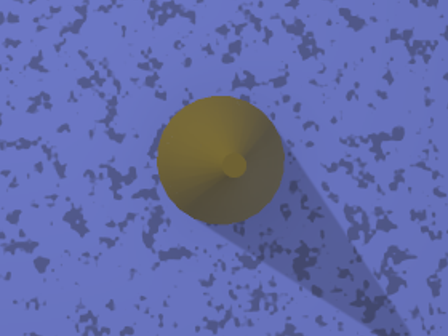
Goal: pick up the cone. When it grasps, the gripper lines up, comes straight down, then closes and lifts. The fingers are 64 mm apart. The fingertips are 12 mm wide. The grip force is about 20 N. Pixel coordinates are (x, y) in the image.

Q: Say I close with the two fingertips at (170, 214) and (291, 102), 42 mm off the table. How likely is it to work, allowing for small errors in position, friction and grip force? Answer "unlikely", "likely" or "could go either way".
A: likely
